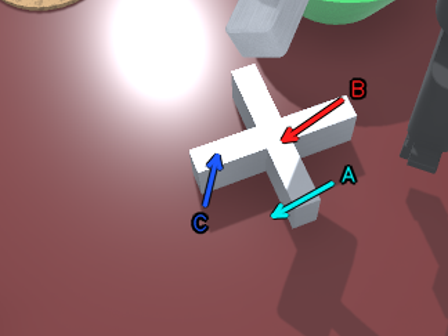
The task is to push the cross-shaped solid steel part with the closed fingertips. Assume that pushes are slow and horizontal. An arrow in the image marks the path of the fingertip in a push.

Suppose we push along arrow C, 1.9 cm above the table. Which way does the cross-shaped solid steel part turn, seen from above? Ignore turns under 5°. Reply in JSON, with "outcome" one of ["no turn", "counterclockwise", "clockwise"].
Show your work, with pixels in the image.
The push goes from [205, 205] to [217, 156].
In the image, it goes mostly up.
The center of mass is at [273, 145].
The push's line passes left of the center of mass.
Pushing up, left of the center of mass, turns it clockwise.
Answer: {"outcome": "clockwise"}
